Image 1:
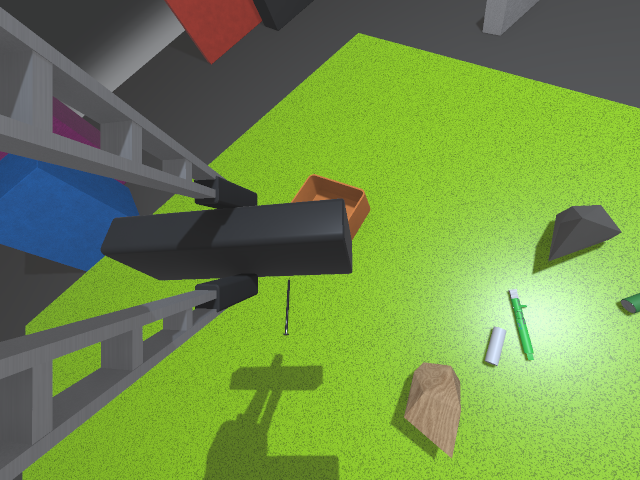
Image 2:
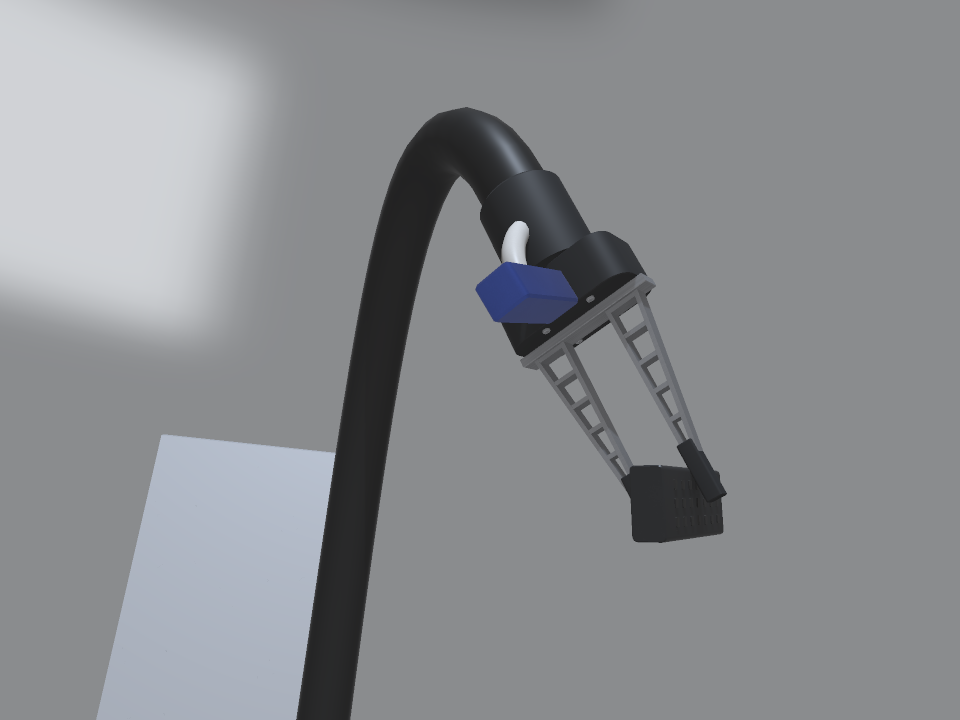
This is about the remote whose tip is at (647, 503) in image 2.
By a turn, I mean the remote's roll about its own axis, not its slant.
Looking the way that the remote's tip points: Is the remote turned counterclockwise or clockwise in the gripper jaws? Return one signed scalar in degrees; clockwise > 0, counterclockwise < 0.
-26
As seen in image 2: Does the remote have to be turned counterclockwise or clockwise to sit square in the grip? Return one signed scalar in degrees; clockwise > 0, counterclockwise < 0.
-26
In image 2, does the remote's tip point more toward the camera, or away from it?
toward
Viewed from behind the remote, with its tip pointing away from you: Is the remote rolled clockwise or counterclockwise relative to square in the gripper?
counterclockwise
